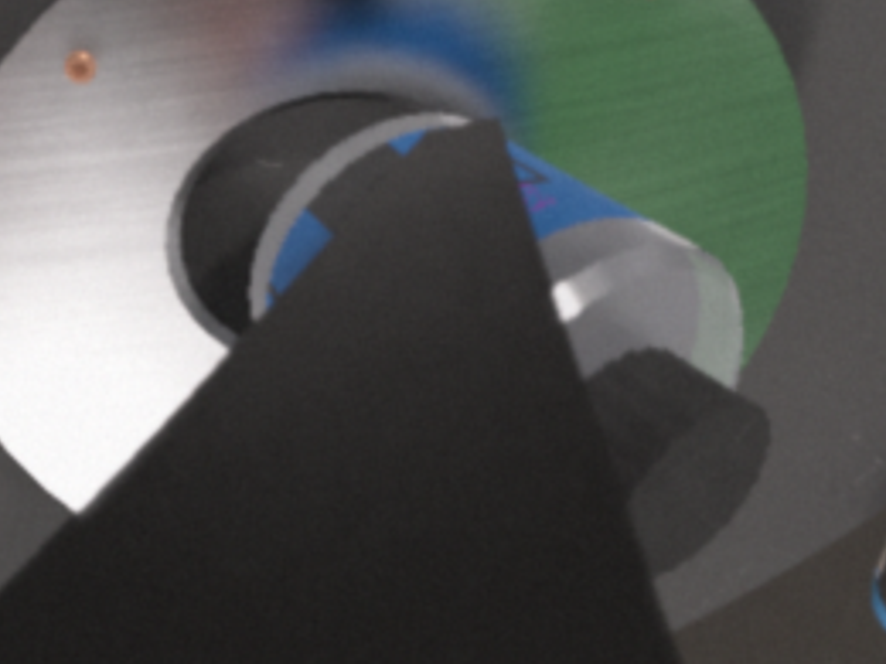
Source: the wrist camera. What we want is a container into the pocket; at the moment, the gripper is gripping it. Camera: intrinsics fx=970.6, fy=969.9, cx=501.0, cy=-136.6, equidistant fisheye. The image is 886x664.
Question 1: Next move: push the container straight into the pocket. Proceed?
Not yet. Swing the container's tail end 18° to the left, pivoting on its leading end. Move the container 6 mm to the left. Then guide it straight in.

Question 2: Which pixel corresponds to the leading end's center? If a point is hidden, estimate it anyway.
(394, 257)

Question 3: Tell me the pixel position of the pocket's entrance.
(341, 246)

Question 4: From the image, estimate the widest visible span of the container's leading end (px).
285

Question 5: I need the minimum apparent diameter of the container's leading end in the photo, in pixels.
216

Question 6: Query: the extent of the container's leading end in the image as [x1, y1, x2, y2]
[260, 124, 512, 377]

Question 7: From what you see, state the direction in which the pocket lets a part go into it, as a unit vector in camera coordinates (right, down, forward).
[-0.31, -0.22, 0.93]

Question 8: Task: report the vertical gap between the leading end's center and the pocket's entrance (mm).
6

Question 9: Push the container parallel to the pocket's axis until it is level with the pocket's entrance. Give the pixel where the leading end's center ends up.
(385, 232)
